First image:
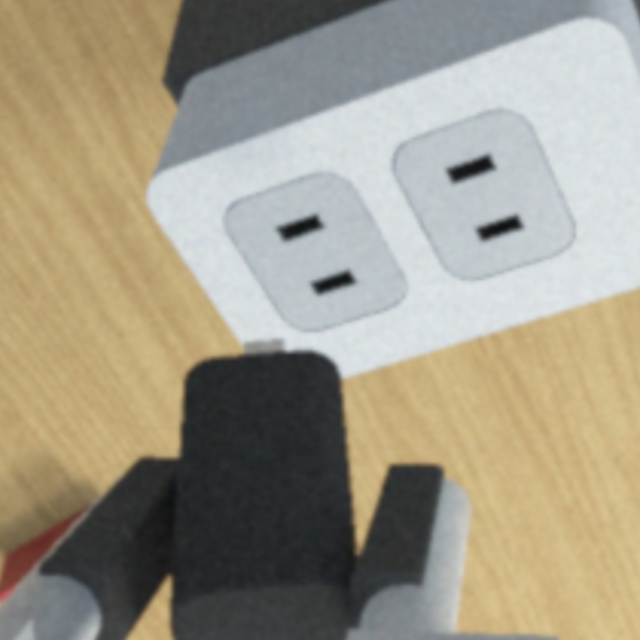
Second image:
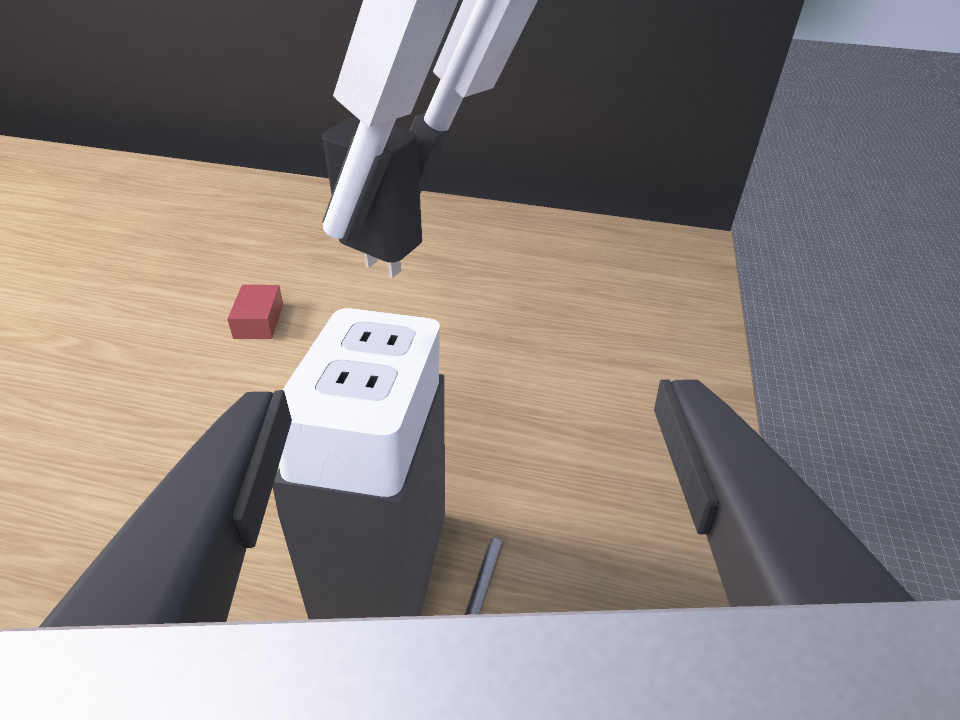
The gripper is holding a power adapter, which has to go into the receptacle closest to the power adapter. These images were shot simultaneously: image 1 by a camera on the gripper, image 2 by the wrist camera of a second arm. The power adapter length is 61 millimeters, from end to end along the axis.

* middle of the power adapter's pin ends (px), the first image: (269, 375)
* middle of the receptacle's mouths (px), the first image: (317, 255)
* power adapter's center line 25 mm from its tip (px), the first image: (271, 481)
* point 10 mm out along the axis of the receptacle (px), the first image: (310, 290)
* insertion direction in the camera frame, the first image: [0.02, -0.67, 0.75]
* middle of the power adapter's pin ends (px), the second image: (383, 269)
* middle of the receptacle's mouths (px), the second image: (378, 338)
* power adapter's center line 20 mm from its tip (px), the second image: (379, 230)
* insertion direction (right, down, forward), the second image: [-0.04, 0.81, 0.58]
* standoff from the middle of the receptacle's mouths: 33.9 mm
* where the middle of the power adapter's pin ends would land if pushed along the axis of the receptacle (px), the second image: (386, 335)
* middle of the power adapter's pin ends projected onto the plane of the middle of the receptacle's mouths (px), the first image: (295, 248)
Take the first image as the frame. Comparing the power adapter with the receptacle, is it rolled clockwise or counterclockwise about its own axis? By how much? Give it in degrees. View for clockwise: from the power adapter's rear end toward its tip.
22.4° clockwise
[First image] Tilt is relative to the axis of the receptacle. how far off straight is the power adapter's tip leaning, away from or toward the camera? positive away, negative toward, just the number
+5.8°
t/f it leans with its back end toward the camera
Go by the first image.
true
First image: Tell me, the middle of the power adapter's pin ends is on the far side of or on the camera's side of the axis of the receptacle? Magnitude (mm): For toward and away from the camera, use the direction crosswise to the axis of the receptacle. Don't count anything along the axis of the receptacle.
0.7 mm to the camera's side
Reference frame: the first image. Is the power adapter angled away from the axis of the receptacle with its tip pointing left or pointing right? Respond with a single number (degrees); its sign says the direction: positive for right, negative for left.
-7.8
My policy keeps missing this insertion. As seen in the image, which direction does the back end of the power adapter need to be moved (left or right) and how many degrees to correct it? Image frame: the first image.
Left, 7.8 degrees
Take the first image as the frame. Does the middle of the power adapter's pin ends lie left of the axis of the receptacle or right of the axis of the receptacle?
left
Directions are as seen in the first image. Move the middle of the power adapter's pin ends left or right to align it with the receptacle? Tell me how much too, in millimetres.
3.9 mm right
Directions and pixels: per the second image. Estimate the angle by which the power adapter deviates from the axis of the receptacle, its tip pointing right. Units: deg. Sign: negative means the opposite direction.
2.9
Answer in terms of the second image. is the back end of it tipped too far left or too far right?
left
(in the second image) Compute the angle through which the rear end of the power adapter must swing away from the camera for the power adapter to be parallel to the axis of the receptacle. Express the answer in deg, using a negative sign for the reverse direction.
9.2
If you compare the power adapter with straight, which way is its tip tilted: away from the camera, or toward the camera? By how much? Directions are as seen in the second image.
Away from the camera, 9.2 degrees
